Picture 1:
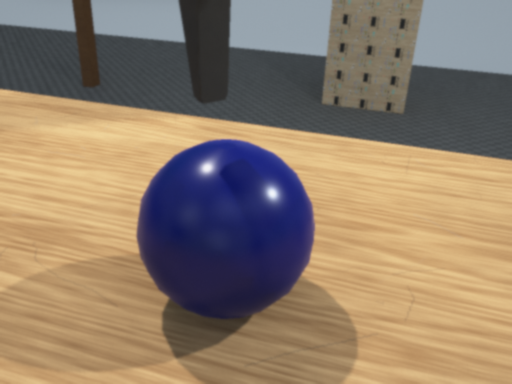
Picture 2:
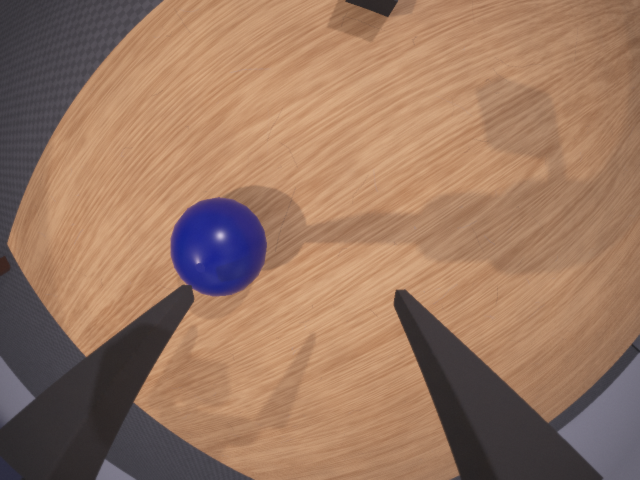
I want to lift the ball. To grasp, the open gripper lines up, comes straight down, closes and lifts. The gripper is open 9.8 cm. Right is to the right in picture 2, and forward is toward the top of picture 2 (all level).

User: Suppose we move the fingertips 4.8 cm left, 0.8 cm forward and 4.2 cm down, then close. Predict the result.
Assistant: It's held firmly, and lifts cleanly.

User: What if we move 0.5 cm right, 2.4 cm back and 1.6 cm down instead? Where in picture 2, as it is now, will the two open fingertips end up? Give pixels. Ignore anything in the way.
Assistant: (219, 314) and (390, 317)

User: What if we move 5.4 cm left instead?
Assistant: (113, 286) and (280, 298)
